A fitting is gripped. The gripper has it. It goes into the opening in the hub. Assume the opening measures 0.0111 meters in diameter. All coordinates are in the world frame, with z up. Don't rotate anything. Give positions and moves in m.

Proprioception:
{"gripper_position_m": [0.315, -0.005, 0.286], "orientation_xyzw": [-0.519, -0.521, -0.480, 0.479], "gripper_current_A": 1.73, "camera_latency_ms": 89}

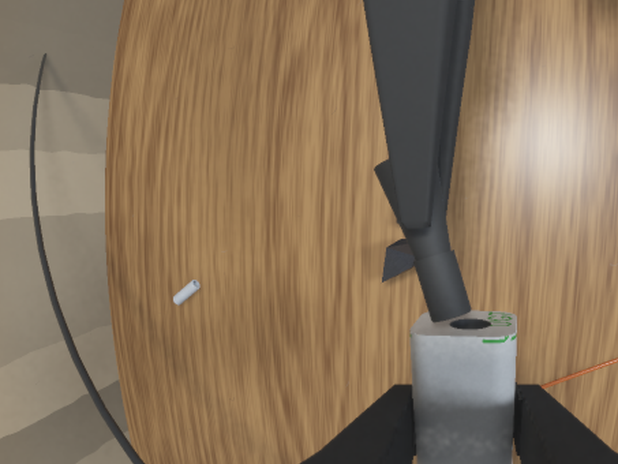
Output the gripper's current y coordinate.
-0.005 m
